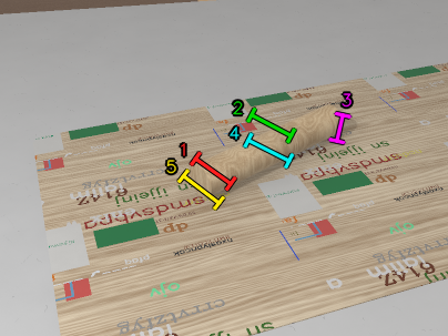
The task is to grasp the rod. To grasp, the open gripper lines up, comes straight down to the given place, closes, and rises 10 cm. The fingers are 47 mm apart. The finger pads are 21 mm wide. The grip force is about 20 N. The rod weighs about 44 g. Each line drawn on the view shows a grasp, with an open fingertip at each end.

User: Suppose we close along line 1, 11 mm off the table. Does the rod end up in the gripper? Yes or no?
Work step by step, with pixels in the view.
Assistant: Open fingertips: [195, 158] and [230, 183]
Way in: clear.
The fingers overlap it by 15 mm from their tips.
Width at the pads: 25 mm
Once gripped, the pads press on it head-on.
Weight: about 44 g
Center of mass: [270, 148], 52 mm horizontally from the middle of where it's gripped
The pads can hold that.
Answer: Yes
